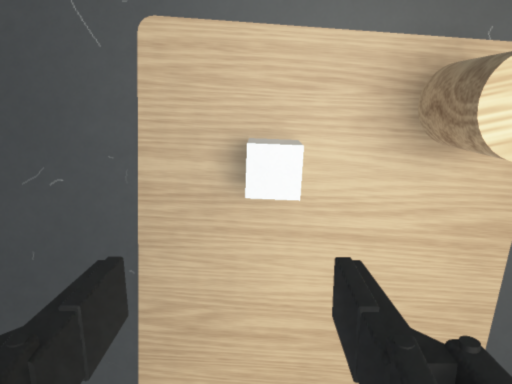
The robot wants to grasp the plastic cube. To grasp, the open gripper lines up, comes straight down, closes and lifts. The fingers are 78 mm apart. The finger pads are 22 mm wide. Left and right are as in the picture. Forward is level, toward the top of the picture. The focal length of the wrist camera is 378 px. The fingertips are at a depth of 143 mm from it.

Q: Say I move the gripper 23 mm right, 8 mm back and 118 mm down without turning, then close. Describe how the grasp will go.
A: The fingers miss it, and close on air.
